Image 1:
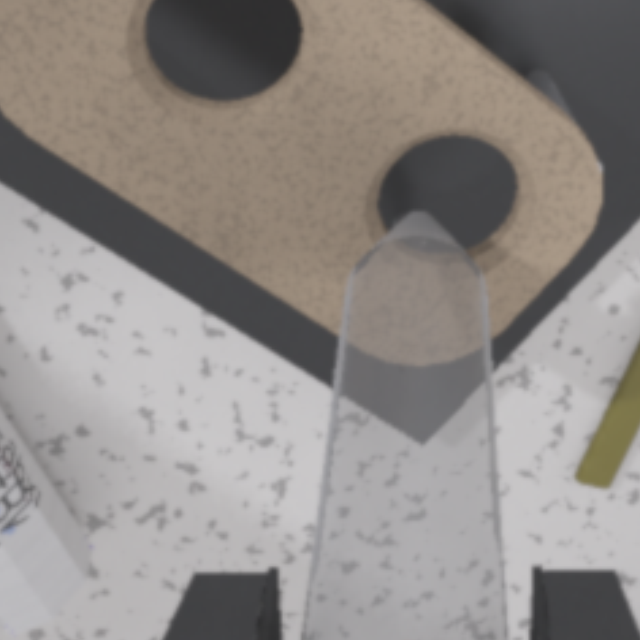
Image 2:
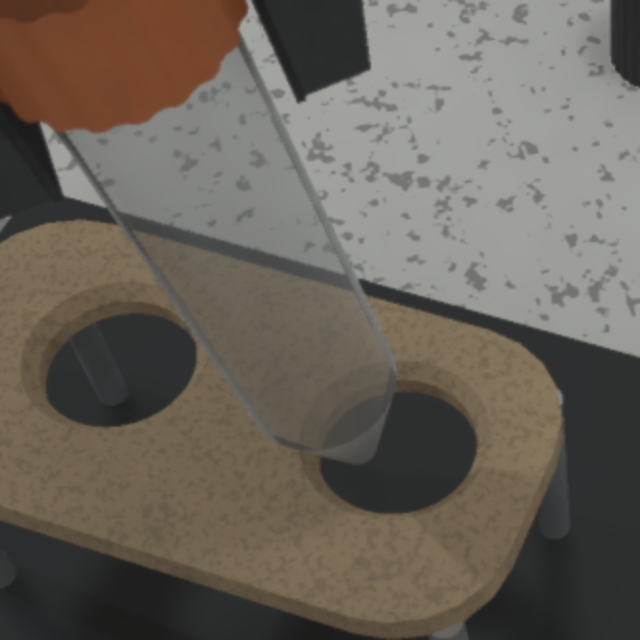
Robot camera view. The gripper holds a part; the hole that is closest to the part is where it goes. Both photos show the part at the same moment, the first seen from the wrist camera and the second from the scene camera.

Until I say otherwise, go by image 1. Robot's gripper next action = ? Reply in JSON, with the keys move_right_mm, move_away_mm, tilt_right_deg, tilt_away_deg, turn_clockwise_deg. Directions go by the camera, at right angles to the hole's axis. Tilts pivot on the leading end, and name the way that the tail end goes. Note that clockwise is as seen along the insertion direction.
{"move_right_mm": 5.4, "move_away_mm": -0.1, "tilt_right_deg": 8, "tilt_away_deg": 0, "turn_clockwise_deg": 0}
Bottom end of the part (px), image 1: [418, 224]
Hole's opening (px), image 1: [451, 207]
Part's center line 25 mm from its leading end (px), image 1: [415, 335]
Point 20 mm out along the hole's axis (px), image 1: [474, 283]
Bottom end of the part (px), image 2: [359, 448]
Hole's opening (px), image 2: [395, 437]
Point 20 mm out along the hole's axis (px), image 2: [374, 347]
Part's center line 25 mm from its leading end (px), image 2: [301, 348]
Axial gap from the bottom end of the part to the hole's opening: 2.1 mm
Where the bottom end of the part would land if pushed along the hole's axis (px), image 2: [361, 457]
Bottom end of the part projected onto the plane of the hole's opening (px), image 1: [417, 217]

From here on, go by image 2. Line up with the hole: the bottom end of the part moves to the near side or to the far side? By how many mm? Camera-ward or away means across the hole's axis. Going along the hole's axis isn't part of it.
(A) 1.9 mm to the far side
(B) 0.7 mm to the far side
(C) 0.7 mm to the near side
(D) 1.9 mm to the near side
A

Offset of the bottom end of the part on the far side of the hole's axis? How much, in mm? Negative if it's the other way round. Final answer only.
-1.9
